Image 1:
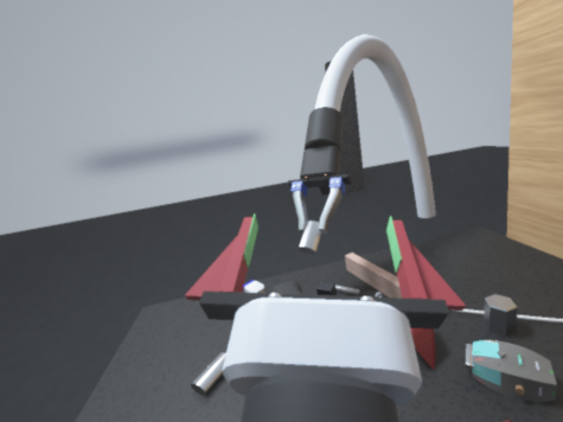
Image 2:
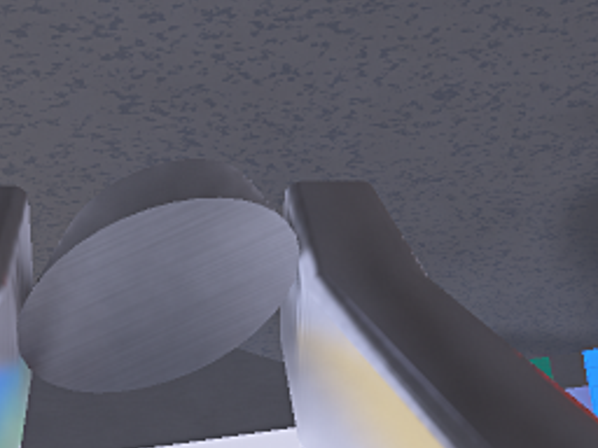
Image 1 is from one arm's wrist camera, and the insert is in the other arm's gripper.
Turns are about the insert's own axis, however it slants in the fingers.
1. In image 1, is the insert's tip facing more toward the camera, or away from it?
Toward

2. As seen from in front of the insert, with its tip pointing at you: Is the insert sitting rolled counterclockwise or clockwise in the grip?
Clockwise

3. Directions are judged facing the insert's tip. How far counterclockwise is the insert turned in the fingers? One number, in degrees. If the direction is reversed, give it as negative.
-23
